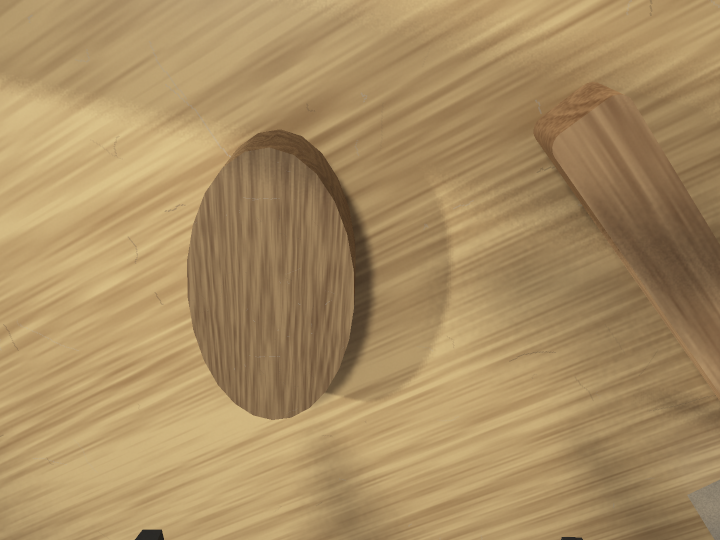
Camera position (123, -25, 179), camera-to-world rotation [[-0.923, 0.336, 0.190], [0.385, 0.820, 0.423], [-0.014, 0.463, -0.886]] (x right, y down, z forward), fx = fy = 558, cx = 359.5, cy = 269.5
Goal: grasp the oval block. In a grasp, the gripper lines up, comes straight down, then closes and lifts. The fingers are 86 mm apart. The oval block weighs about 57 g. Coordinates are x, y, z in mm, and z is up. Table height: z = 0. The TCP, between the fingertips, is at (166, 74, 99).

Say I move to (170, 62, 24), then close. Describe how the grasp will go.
The fingers miss it, and close on air.
